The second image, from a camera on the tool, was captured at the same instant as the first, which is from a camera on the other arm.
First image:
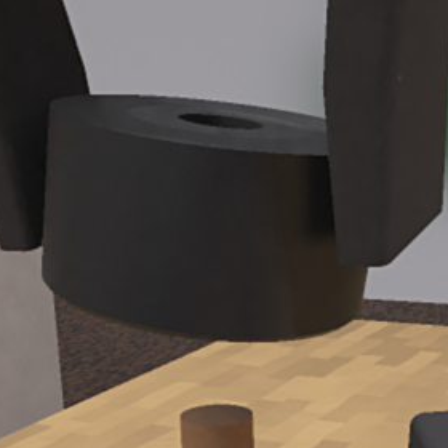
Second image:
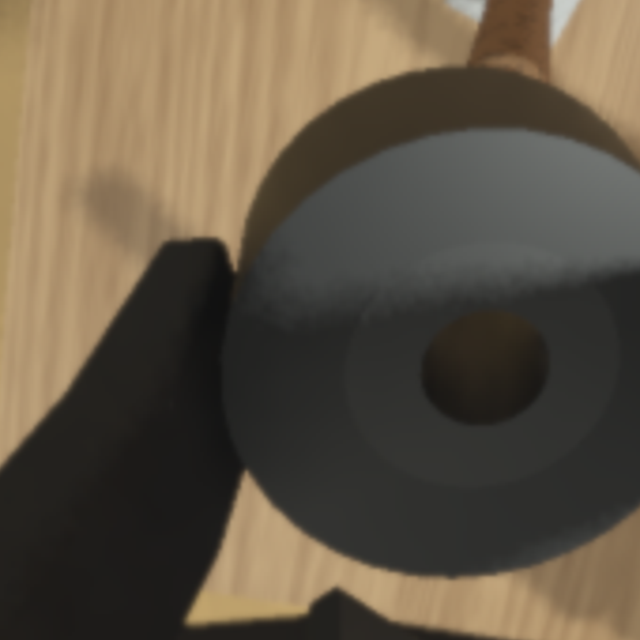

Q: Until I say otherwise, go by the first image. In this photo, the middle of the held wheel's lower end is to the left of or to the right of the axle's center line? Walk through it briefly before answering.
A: Leading end at (202, 290), axle at (216, 414)
Gap along the axis ≈ 16.4 mm
Pushed straight on, it lands at (208, 411)
Its miss has a component of 7.9 px to the left
Scale that way ≈ 7.52 px/mm
Offset = 7.9 / 7.52 = 1.1 mm
=> left

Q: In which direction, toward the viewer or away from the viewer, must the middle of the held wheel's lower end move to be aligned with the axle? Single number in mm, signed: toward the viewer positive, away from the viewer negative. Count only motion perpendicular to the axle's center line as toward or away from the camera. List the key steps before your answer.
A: The first image: leading end at (202, 290), axle at (216, 414)
The second image: leading end at (458, 266), axle at (487, 214)
Let g be the gap along the axis, d the offset away from the first image's camera, and s the offset to the right in the first image
s ≈ -1.1 mm
In the first image it looks 16.2 mm out along the axis: 0.96 g + 0.3 d = 16.2
In the second image it looks 5.5 mm out along the axis: 0.37 g - 0.67 d - 0.65 s = 5.5
Solving: g = 16.3 mm, d = 1.9 mm
=> 1.9

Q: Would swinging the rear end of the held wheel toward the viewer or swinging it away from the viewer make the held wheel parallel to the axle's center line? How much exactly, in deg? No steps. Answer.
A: away, 6°

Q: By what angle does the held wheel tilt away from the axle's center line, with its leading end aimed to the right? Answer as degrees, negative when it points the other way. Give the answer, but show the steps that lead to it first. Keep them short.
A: Leading end at (202, 290)
20 mm back along its center line: (219, 133)
If it were straight, that would be at (194, 130)
The difference has a component of 25.1 px to the right
At about 8.13 px/mm, that's 25.1 / 8.13 = 3.1 mm
Its rear end leans asin(3.1 / 20) = 9° that way, so its leading end points to the left
=> -9

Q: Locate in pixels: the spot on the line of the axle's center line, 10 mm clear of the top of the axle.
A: (212, 341)

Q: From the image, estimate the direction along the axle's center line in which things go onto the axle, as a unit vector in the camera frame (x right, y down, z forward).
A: [0.05, 0.96, 0.29]

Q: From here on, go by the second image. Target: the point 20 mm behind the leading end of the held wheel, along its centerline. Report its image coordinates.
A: (484, 361)

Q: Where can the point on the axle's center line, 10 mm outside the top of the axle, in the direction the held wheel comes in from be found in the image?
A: (481, 249)

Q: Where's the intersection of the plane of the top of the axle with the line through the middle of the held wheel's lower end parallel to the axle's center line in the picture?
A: (469, 207)
